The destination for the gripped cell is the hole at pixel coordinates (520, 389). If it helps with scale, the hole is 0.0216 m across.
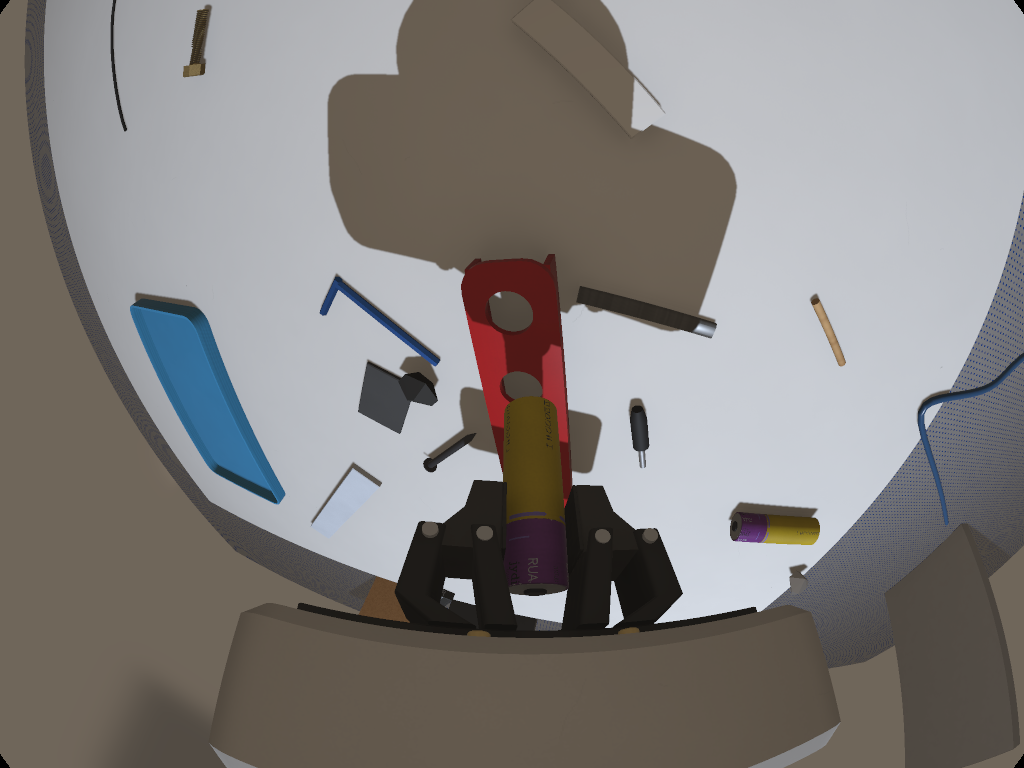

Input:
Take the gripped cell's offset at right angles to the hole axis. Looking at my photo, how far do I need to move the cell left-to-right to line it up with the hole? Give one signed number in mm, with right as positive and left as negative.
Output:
-7.1 mm
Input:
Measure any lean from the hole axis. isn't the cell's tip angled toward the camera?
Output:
yes
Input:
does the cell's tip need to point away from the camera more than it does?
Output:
yes
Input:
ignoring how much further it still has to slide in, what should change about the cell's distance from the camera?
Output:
make it farther
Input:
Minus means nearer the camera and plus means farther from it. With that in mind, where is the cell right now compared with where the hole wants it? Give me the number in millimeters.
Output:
-17.4 mm
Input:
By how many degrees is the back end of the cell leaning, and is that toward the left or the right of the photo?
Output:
15°, toward the right.
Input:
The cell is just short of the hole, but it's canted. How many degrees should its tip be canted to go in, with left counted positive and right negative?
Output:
-15°
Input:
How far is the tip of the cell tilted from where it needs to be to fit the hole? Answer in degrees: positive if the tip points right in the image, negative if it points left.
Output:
-15°
